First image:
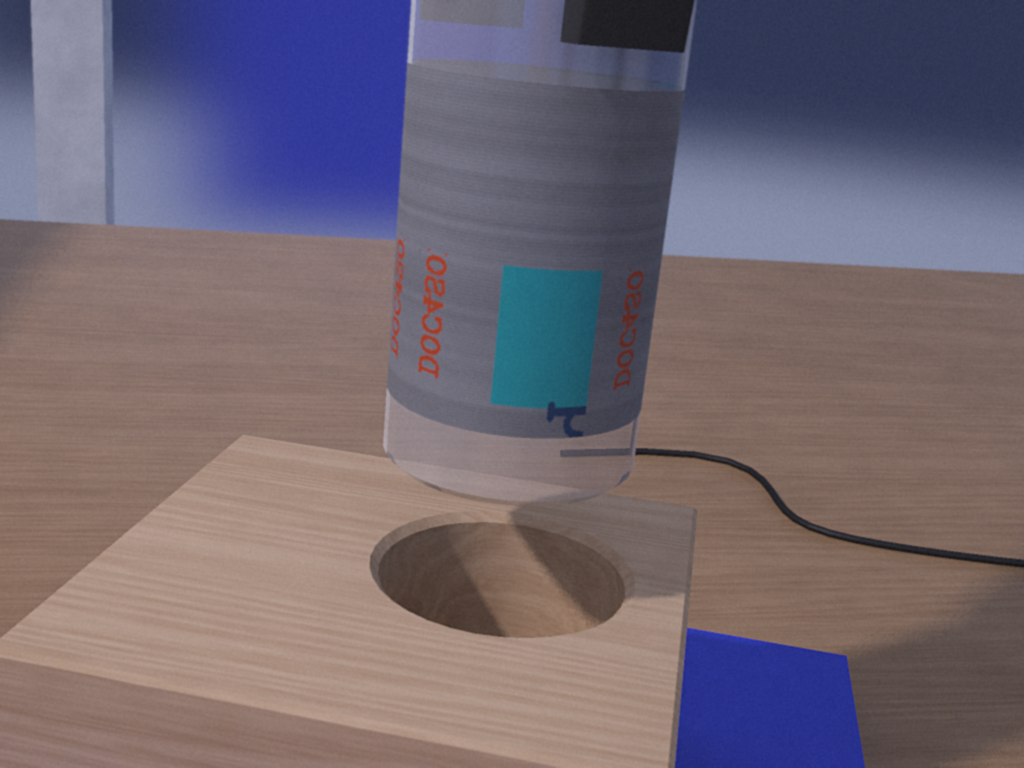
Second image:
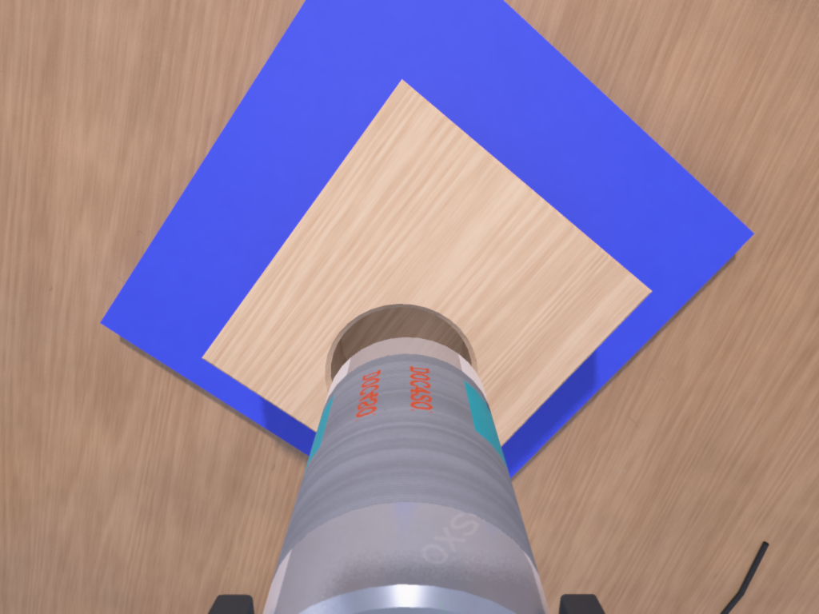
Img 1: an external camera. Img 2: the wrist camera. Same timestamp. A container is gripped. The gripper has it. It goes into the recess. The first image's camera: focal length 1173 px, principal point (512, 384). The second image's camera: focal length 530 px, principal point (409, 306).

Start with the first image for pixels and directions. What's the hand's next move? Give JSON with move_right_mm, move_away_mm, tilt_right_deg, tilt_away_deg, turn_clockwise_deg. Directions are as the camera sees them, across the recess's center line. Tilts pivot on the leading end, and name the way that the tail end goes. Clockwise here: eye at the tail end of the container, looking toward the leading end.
{"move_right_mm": 1.4, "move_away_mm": -1.6, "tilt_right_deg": 0, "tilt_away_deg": 0, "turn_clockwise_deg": 0}
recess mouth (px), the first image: (502, 568)
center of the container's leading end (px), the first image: (507, 457)
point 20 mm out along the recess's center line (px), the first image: (511, 486)
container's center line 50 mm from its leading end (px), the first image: (530, 231)
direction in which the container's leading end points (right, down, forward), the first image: [-0.09, 0.94, 0.31]
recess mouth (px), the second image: (401, 376)
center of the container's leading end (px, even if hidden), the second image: (406, 408)
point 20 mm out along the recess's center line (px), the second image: (400, 401)
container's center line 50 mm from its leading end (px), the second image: (406, 507)
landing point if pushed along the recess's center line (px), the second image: (406, 375)
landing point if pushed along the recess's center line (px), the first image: (497, 563)
